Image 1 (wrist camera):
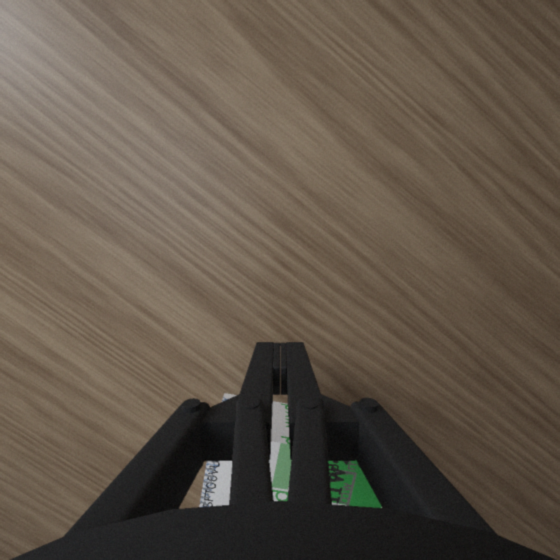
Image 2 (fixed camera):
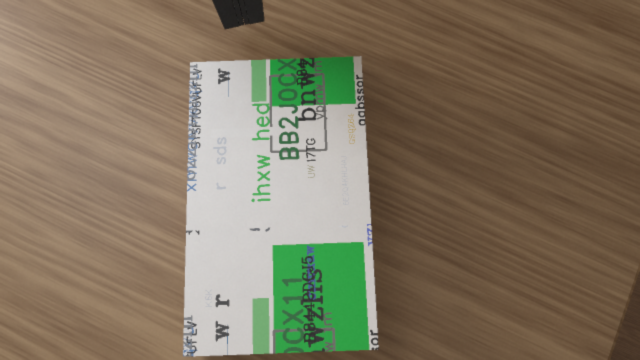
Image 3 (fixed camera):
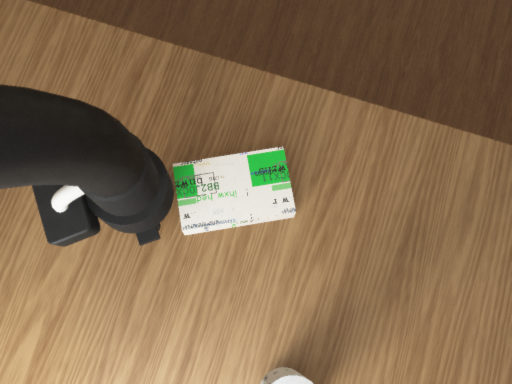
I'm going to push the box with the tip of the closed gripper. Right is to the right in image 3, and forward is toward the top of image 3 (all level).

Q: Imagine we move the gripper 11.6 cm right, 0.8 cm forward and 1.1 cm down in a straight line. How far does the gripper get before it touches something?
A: About 2.4 cm
